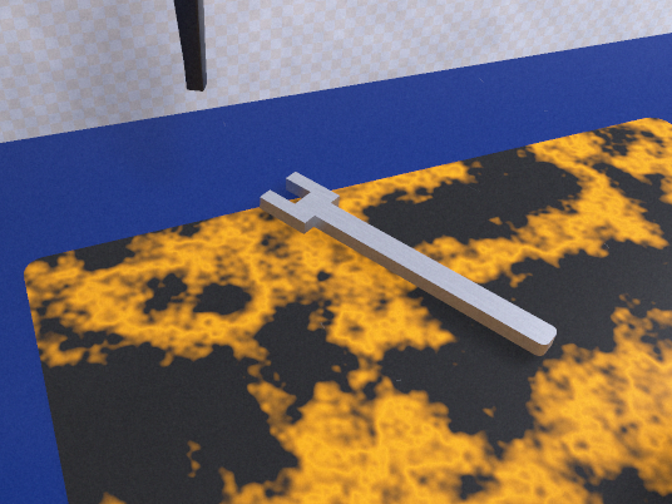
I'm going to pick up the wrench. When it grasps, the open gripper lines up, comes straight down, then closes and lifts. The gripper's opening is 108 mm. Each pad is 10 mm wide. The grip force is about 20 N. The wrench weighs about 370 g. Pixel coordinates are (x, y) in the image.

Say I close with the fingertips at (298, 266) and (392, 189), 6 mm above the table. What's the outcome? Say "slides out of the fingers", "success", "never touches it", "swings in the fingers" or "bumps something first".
success
